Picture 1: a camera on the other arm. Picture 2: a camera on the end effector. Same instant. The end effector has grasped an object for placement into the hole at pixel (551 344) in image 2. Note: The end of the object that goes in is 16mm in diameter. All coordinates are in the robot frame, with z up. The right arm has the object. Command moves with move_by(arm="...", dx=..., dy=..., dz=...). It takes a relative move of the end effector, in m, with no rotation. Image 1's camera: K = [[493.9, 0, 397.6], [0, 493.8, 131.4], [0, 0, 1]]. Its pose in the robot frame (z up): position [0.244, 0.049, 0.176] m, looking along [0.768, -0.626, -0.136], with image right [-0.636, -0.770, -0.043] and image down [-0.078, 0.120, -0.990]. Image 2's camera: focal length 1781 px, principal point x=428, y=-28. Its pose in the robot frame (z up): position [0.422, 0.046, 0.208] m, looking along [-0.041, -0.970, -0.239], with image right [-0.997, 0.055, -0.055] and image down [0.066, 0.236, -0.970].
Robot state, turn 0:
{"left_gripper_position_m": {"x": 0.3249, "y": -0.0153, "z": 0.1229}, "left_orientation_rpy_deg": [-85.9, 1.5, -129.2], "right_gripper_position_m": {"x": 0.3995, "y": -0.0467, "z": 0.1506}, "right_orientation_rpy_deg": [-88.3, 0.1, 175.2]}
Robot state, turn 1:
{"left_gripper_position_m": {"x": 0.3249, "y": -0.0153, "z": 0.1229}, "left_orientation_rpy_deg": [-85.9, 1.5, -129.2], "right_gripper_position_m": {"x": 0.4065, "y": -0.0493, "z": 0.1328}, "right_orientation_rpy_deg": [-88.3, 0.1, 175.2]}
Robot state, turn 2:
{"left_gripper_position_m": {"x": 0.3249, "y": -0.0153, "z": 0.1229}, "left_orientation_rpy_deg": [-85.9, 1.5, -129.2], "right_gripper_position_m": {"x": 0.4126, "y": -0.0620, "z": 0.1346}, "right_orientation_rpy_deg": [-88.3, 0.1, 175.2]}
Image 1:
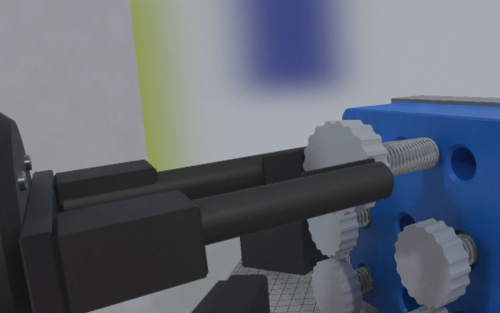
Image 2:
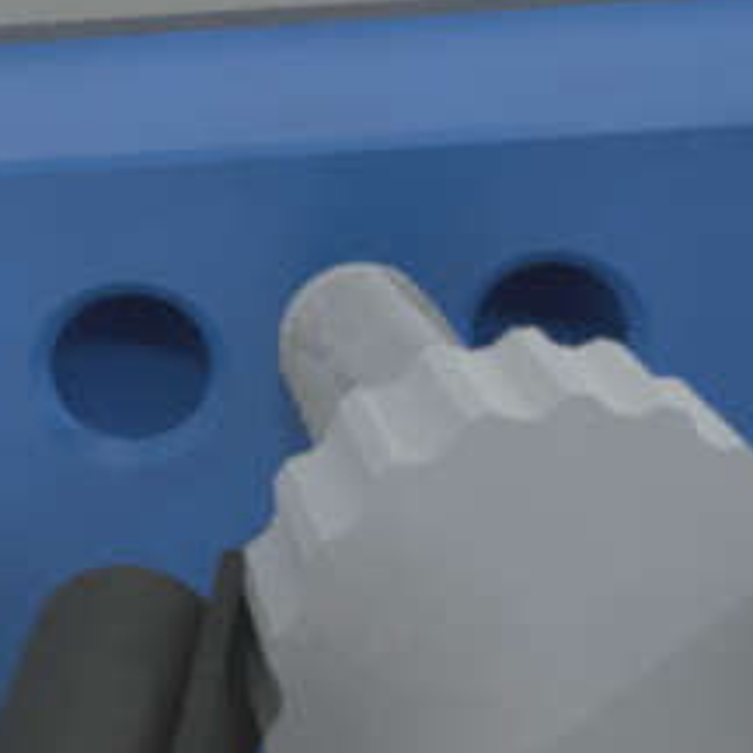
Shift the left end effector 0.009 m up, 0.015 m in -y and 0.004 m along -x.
move_by(arm="left", dx=-0.0040, dy=-0.0150, dz=0.0090)

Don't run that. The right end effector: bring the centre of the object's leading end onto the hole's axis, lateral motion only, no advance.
move_by(arm="right", dx=-0.0196, dy=0.0000, dz=-0.0040)
